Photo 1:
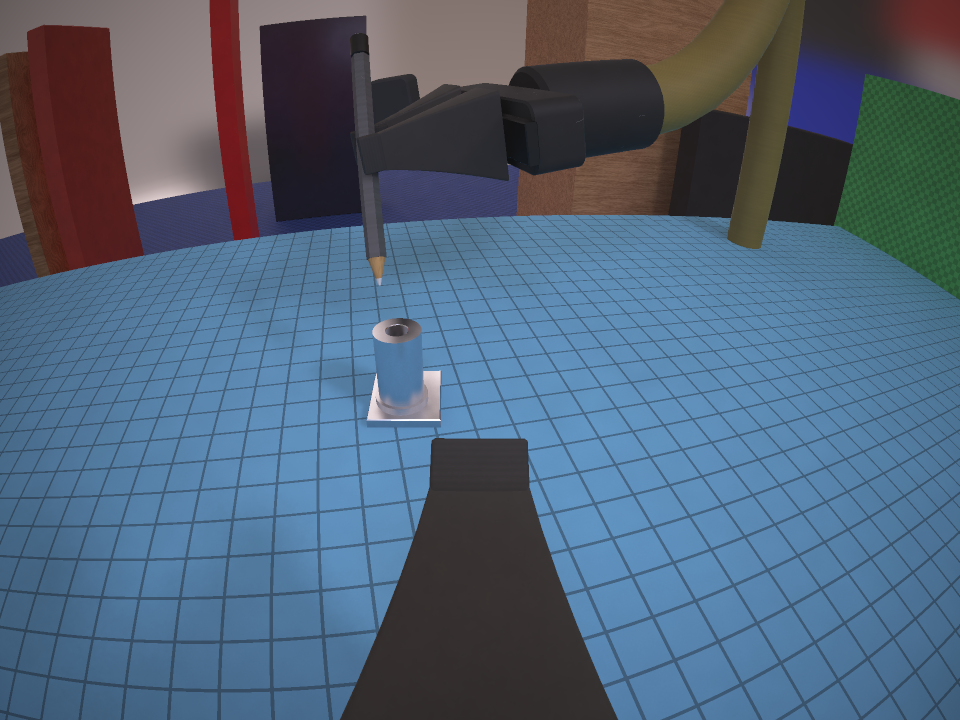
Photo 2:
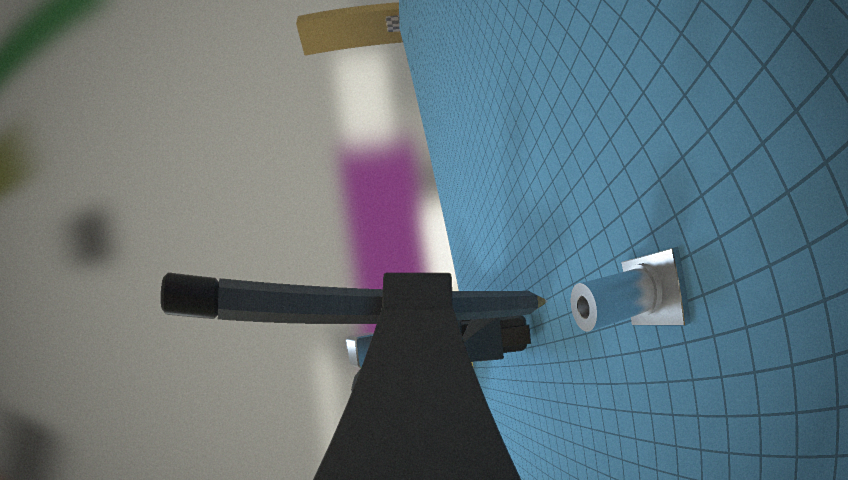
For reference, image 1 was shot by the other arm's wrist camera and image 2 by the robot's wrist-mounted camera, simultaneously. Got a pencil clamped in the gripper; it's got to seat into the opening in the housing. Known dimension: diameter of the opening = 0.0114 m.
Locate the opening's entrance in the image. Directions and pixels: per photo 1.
(396, 330)

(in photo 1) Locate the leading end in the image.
(379, 285)

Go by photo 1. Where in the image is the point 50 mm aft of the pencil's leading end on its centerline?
(369, 188)

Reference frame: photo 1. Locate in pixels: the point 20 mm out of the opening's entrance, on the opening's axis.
(394, 294)

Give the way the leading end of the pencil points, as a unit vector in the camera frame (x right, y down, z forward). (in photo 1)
[0.13, 0.99, 0.05]

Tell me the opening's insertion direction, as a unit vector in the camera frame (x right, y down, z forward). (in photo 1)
[-0.03, 0.83, 0.56]

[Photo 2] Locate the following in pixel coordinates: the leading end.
(546, 301)

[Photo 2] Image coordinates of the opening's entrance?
(583, 307)

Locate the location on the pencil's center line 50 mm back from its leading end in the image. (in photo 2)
(467, 305)

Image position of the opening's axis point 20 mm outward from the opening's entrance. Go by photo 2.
(548, 316)

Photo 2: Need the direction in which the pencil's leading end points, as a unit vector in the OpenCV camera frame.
[0.83, 0.12, 0.55]

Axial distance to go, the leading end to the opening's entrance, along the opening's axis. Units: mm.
22.1 mm

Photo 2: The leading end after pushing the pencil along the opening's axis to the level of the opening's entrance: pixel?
(586, 291)

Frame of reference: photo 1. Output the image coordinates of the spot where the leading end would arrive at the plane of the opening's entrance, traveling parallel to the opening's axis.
(382, 324)

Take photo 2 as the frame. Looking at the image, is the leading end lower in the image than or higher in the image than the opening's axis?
higher

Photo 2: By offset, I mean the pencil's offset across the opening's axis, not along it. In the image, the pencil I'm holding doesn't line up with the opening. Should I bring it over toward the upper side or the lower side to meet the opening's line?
lower

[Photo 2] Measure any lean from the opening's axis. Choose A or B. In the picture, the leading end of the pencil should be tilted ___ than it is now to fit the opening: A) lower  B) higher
B

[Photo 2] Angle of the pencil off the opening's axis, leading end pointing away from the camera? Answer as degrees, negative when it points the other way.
32

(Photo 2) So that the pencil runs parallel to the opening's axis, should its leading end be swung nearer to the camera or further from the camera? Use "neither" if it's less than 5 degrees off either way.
nearer

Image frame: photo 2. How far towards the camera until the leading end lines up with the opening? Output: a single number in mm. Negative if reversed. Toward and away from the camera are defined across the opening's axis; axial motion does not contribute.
-6.3

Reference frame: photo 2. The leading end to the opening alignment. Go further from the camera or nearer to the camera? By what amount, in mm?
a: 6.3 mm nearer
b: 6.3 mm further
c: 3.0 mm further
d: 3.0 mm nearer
b

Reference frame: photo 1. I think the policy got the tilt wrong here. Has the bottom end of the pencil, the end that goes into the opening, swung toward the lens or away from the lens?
toward
